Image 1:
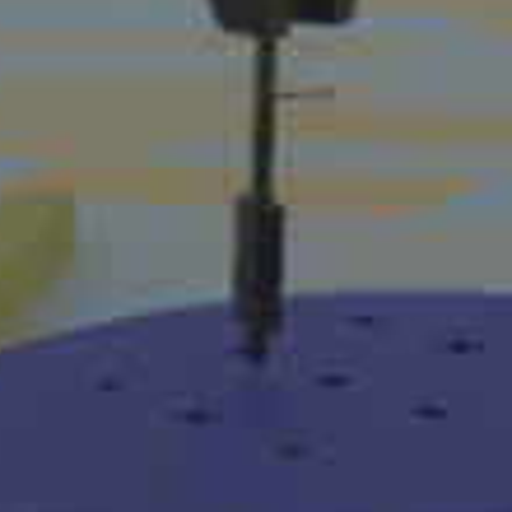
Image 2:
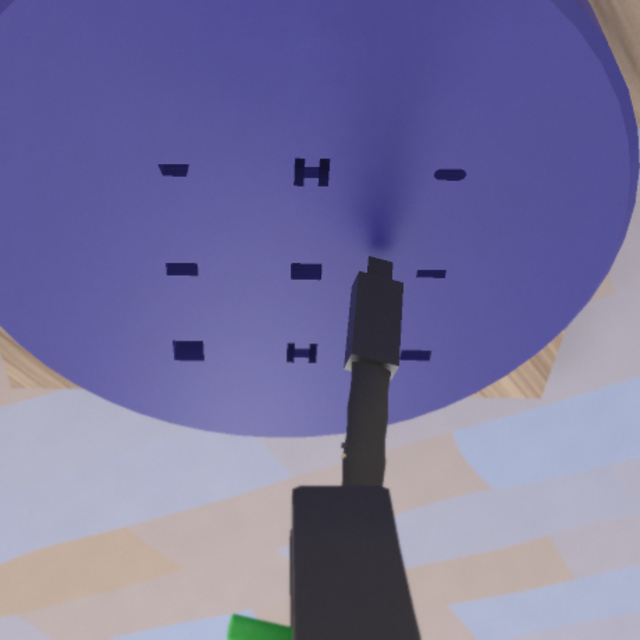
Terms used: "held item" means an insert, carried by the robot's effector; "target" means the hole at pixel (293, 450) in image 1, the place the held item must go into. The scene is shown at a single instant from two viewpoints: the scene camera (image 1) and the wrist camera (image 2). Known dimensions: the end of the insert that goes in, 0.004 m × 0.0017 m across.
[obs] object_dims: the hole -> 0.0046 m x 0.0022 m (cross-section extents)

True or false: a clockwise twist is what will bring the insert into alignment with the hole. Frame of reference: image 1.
False
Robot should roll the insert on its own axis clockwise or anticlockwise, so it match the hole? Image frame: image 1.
anticlockwise
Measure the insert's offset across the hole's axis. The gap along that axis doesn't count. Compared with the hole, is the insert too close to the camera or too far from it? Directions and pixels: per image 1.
Too far
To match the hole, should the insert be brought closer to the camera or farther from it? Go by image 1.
Closer
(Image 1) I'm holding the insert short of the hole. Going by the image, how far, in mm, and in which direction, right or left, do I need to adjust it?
3.8 mm, right
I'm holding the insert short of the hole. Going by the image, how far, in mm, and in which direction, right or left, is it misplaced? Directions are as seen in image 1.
3.8 mm, left
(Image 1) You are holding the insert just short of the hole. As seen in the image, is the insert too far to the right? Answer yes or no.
No
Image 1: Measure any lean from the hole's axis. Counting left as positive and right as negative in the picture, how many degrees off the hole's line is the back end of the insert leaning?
-6°
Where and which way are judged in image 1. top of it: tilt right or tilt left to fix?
left
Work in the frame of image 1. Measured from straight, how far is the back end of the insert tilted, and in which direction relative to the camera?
4°, toward the camera
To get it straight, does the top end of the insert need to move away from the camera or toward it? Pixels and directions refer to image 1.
Away
